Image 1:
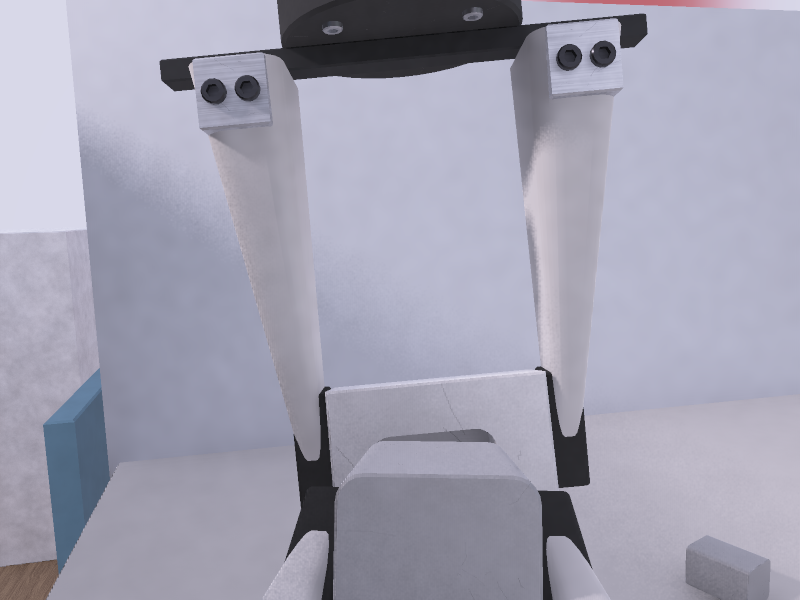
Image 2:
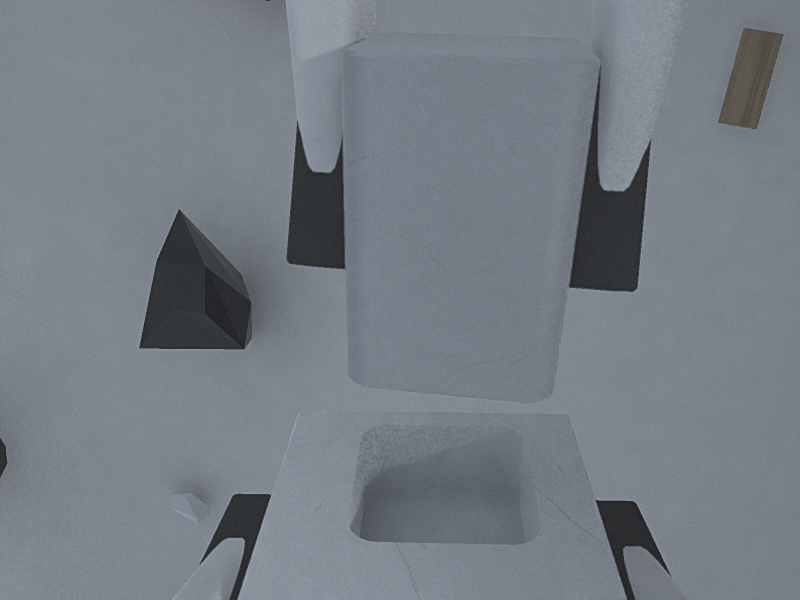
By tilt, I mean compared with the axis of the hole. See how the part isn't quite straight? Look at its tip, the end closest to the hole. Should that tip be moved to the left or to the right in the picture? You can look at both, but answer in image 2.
Right

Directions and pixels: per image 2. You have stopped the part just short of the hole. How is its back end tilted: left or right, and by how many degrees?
Right, 2°

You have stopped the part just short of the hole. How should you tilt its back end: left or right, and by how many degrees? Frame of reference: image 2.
Left, 2°

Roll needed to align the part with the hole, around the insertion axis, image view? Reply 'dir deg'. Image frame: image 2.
ccw 6

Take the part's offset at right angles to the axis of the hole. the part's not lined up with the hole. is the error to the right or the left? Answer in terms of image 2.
to the right

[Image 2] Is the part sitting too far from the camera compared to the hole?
No

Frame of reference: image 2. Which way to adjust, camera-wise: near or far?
Far.

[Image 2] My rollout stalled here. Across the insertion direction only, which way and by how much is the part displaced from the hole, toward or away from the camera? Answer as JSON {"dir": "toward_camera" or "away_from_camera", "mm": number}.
{"dir": "toward_camera", "mm": 2}
